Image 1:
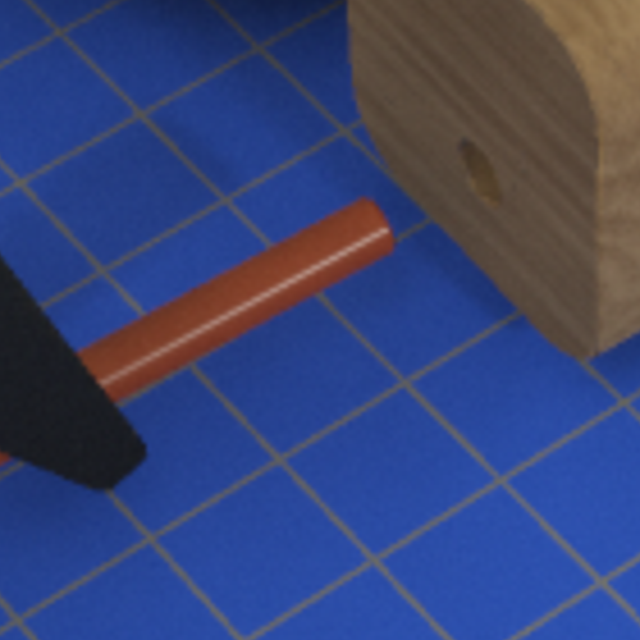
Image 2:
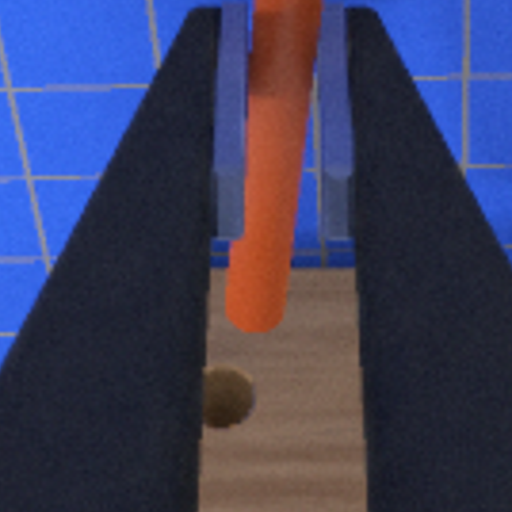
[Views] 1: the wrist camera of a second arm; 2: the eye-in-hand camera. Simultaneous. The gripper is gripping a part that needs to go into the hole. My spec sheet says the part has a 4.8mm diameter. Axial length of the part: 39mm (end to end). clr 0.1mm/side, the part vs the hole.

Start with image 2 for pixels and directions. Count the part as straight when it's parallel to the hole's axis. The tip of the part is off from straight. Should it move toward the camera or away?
away

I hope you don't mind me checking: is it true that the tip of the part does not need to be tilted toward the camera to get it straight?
Yes

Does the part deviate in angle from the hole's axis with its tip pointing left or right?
left

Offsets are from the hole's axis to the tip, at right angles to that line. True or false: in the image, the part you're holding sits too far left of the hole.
False

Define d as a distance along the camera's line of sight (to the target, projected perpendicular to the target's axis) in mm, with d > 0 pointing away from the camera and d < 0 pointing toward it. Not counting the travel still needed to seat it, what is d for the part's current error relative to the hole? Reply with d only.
3.1

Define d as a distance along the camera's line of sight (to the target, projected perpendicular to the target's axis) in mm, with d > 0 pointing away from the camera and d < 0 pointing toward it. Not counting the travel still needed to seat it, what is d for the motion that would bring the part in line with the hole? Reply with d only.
-3.1

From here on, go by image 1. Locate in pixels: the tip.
(381, 222)

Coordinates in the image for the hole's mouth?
(479, 173)

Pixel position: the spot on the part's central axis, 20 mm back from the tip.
(153, 346)

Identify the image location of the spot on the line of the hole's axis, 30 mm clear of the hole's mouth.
(145, 354)

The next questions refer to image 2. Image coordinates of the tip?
(254, 310)

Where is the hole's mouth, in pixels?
(221, 395)

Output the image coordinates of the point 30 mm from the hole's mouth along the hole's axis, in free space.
(213, 178)

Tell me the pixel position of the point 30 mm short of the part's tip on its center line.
(284, 42)

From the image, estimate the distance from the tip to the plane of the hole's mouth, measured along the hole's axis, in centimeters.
0.73 cm

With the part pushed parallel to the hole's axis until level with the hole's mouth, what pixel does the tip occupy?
(255, 358)

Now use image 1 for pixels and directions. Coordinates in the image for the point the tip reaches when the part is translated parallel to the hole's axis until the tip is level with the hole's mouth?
(460, 180)
